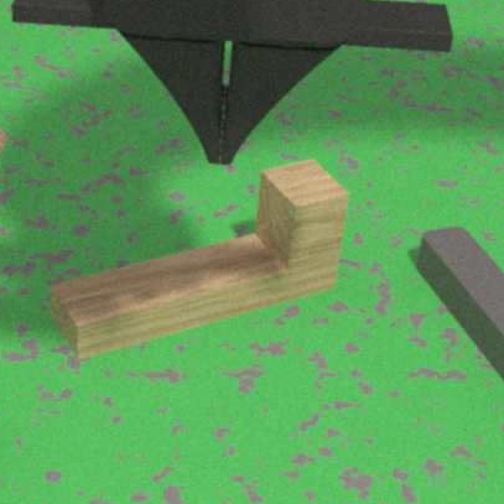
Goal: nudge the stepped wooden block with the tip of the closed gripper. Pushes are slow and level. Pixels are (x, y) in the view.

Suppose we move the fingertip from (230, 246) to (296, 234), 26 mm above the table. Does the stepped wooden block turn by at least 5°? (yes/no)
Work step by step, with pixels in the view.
In the view, it goes mostly right.
The center of mass is at (226, 266). Projected to the push's height, it's at (228, 247).
The push's line passes through the center of mass.
Pushing right, through the center of mass, slides it with almost no turn.
Answer: no
